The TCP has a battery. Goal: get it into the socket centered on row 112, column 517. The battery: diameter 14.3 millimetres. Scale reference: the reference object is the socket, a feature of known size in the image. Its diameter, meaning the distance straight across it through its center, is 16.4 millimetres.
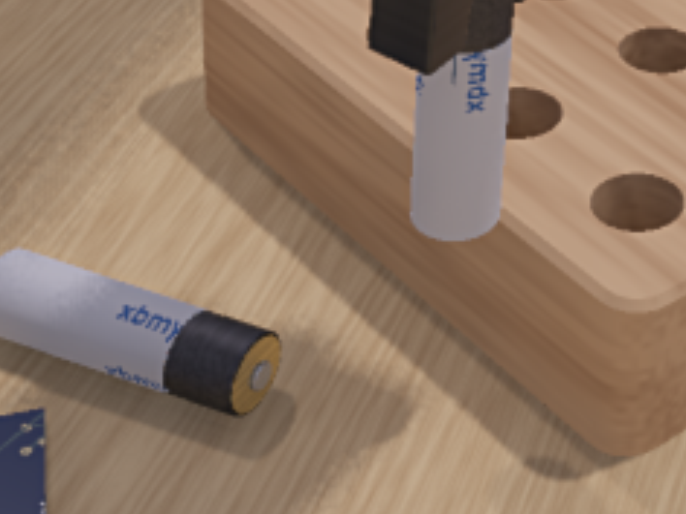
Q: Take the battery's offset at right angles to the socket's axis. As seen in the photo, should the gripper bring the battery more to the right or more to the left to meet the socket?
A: It should bring it more to the right.
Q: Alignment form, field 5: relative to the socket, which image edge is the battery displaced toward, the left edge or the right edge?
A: Left edge
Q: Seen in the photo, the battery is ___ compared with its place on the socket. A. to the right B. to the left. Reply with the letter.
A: B
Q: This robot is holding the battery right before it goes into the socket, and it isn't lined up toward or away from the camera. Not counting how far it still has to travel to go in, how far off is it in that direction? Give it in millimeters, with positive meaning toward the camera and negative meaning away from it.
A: +35.7 mm
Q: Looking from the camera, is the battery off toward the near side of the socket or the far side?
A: Near side
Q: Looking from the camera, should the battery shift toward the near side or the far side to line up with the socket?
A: Far side
